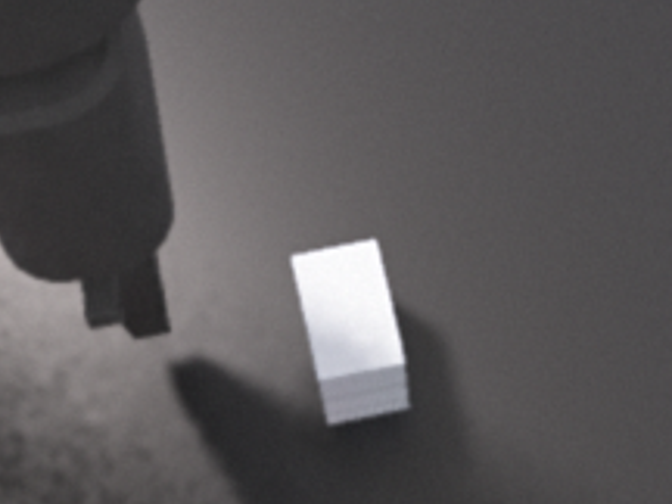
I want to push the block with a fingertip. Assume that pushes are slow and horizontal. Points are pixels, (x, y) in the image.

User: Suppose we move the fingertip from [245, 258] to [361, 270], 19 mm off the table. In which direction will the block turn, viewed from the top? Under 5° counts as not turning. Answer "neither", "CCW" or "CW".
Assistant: CW
